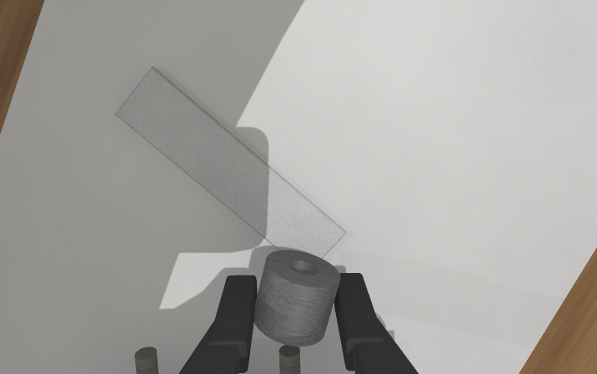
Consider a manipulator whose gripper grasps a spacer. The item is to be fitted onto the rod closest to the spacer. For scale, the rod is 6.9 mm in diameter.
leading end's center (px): [288, 322]
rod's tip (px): [289, 350]
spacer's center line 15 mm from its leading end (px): [299, 281]
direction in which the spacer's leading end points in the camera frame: [-0.23, 0.95, 0.21]
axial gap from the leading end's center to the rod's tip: 10.4 mm
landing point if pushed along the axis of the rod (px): [289, 351]

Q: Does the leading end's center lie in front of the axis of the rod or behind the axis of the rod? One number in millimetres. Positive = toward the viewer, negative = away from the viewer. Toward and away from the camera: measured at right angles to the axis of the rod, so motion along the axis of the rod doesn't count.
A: 0.9

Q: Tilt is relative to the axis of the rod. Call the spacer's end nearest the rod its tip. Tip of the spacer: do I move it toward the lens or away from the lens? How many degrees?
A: Toward the lens, 3°

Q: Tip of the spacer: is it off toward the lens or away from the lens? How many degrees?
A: Away from the lens, 3°

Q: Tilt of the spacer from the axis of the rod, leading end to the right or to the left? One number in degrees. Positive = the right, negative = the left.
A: -14
